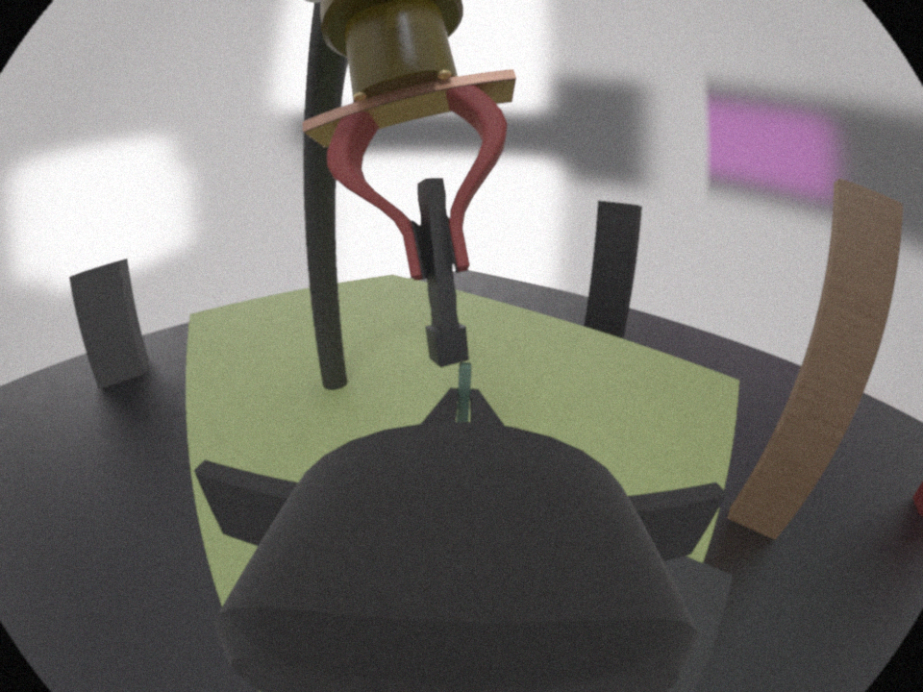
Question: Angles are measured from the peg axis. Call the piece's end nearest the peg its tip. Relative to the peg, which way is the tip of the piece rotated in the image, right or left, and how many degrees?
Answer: Right, 8 degrees
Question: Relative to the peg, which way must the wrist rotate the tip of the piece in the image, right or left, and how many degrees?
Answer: Left, 8 degrees
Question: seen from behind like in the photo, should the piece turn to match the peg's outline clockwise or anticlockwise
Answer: clockwise
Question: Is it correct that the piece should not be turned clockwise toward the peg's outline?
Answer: No
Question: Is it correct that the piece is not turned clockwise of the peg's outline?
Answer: Yes
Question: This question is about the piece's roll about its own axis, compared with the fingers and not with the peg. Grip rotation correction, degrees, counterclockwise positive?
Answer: -27°
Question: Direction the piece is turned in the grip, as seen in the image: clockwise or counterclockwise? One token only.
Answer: counterclockwise
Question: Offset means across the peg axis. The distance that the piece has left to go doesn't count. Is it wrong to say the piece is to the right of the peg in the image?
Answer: Yes
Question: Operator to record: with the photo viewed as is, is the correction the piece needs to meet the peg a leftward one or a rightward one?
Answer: Rightward
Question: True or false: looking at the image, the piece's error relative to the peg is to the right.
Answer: False
